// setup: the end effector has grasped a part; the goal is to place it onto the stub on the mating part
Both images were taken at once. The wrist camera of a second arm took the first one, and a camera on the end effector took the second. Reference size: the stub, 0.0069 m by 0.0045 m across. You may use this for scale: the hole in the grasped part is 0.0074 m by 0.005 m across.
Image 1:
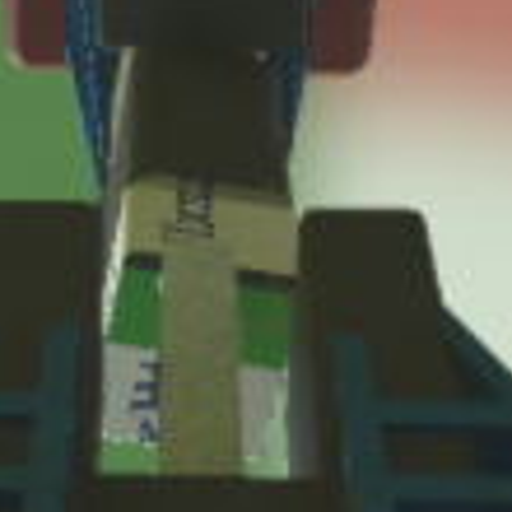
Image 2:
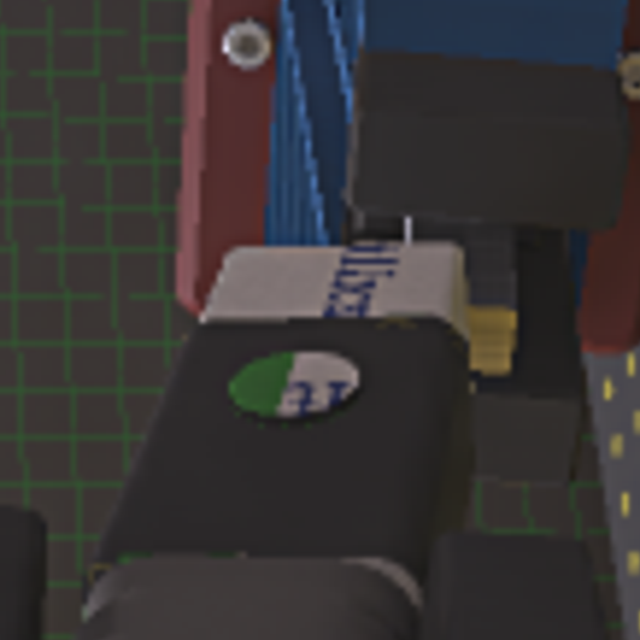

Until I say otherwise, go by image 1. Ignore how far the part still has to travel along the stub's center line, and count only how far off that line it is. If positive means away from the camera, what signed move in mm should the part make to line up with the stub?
-6.7 mm
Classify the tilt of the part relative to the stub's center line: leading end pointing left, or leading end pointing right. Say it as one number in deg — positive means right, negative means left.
1
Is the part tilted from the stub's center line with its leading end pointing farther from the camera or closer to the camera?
Closer
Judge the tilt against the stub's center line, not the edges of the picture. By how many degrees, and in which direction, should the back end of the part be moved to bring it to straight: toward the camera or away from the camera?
6°, toward the camera
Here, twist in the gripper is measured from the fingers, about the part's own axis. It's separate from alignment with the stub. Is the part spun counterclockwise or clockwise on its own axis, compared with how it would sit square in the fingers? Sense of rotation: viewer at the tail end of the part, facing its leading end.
Counterclockwise
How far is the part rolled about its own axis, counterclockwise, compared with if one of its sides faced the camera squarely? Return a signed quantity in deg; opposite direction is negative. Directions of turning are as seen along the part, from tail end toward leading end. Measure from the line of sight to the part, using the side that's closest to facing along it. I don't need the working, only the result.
13
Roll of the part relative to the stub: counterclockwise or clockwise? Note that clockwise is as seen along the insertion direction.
Counterclockwise
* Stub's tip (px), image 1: (196, 286)
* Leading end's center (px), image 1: (195, 360)
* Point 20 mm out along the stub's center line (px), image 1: (194, 129)
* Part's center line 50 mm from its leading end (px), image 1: (186, 71)
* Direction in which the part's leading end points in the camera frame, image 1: [-0.01, 0.47, -0.88]
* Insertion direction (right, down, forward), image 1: [-0.02, 0.55, -0.83]
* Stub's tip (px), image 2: (457, 337)
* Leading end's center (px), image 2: (351, 332)
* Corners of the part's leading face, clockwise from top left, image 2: (225, 246), (463, 240), (473, 417), (245, 418)
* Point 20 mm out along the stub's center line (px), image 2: (459, 507)
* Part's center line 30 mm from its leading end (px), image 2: (272, 602)
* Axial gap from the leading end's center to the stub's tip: 0.9 mm
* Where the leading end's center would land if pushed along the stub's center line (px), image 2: (351, 326)
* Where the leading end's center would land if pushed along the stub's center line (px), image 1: (195, 369)
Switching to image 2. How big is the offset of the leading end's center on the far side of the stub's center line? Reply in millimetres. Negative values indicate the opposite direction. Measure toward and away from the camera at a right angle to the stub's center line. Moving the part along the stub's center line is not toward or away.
-0.6
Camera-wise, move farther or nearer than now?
Farther
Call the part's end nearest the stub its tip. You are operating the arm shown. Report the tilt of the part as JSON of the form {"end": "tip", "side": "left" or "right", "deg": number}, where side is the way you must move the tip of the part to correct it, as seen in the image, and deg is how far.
{"end": "tip", "side": "left", "deg": 6}
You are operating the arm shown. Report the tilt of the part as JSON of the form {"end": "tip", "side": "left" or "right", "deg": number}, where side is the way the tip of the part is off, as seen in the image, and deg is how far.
{"end": "tip", "side": "right", "deg": 6}
